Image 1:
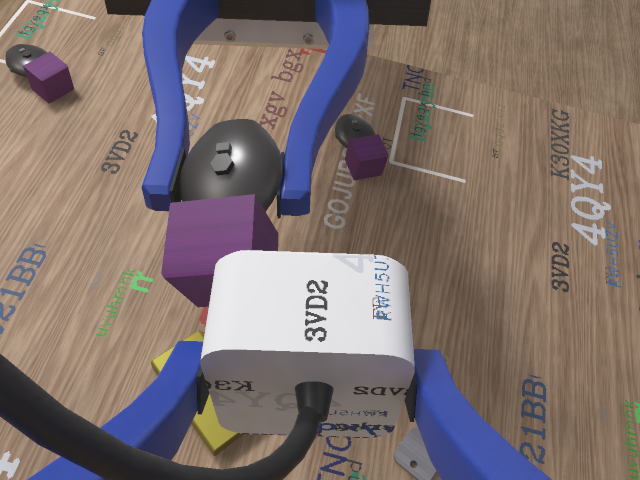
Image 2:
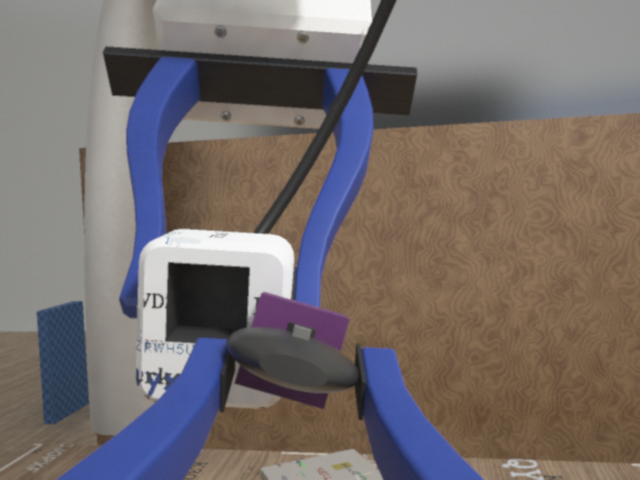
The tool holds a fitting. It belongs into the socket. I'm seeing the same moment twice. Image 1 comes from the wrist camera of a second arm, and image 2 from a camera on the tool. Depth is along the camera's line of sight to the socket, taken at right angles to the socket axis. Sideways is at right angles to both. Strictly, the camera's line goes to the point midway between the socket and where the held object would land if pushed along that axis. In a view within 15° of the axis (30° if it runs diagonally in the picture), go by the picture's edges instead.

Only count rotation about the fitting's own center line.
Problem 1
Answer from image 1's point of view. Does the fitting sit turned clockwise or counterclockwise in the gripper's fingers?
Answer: Counterclockwise
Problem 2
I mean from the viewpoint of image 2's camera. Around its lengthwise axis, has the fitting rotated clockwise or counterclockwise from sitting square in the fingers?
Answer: Clockwise
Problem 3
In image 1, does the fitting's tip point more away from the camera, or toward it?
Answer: Toward
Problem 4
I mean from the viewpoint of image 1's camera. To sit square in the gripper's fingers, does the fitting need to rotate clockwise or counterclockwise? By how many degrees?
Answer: Clockwise, 13 deg
